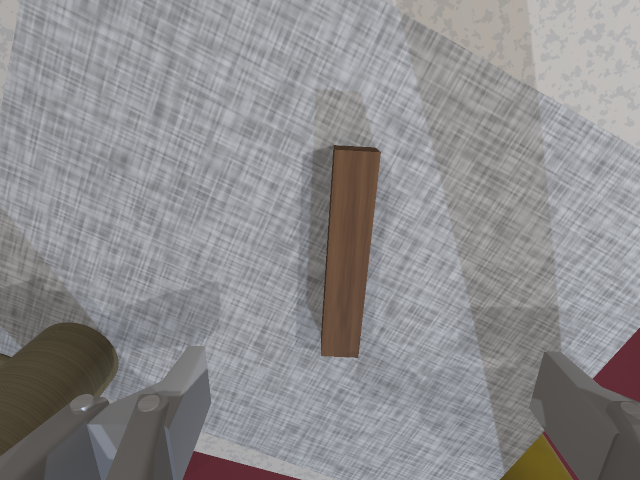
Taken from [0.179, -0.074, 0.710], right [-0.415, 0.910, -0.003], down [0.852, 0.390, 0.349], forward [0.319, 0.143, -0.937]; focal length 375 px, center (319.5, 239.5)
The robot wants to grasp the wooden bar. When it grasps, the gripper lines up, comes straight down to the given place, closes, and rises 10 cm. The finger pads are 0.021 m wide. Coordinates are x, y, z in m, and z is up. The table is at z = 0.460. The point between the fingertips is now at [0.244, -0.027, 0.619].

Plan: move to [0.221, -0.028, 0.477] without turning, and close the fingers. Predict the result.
It's held firmly, and lifts cleanly.

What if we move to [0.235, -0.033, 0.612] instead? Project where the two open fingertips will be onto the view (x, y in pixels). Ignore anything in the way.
[204, 333] and [524, 338]

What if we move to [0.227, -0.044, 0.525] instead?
[240, 215] and [432, 218]

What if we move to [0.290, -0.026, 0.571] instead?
[207, 378] and [422, 382]

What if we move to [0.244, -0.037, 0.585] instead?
[208, 305] and [467, 309]

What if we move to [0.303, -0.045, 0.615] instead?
[109, 475] and [389, 479]

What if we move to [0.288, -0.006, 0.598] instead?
[238, 439] and [485, 442]

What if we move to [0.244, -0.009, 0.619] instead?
[265, 396] and [585, 400]

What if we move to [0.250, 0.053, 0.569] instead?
[399, 369] and [613, 372]
